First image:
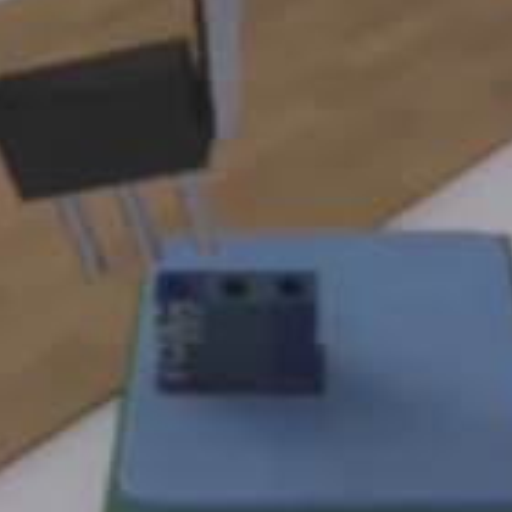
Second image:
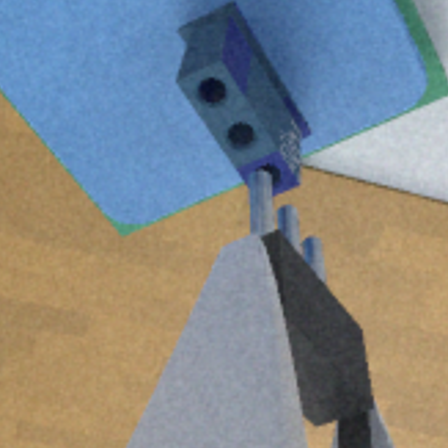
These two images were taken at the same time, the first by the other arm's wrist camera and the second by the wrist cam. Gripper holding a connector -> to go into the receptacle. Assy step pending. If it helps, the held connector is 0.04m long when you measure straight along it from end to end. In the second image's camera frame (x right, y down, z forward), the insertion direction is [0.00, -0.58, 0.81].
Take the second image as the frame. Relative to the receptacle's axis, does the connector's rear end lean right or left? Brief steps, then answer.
Leading end at x=287, y=212
30 mm back along its center line: x=297, y=328
If it were straight, that would be at x=283, y=312
The difference has a component of 16.0 px right
At about 5.33 px/mm, that's 16.0 / 5.33 = 3.0 mm
Its rear end leans asin(3.0 / 30) = 6° that way, so its leading end points left
So: Right
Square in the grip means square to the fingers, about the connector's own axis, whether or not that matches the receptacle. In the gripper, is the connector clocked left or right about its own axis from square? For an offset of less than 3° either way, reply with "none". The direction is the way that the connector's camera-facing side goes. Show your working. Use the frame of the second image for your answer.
Across its leading end, its midline runs from x=278, y=216 to x=295, y=208
Square in the fingers, that would run from x=278, y=216 to x=295, y=208
So it's rolled about 0°
So: none
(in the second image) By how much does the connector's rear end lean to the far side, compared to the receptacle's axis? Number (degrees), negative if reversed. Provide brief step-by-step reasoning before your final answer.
If it were straight, the connector would be seen about 38° from end-on
It's seen about 47° from end-on
Its rear end leans 47 - 38 = 9° to the far side, so its leading end points to the near side
So: +9
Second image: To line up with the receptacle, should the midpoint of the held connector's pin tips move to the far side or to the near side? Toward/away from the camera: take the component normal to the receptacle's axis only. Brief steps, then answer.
The second image: leading end at x=287, y=212, receptacle at x=241, y=136
The first image: leading end at x=151, y=260, receptacle at x=236, y=286
Let g be the gap along the axis, d the offset away from the second image's camera, and s the offset to the right in the second image
s ≈ 11.2 mm
In the second image it looks 15.0 mm out along the axis: 0.53 g + 0.84 d - 0.05 s = 15.0
In the first image it looks 6.2 mm out along the axis: 0.79 g + 0.38 d - 0.49 s = 6.2
Solving: g = 8.4 mm, d = 13.2 mm
So: Near side
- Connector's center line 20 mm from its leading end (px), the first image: x=120, y=175
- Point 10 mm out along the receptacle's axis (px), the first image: x=233, y=247
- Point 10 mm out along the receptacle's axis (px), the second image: x=237, y=162
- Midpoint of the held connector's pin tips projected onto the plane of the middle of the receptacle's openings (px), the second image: x=287, y=189
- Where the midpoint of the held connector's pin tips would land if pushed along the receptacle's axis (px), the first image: x=156, y=293
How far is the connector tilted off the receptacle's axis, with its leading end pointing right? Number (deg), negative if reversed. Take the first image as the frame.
+10
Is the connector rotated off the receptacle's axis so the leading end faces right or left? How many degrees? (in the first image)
10° right
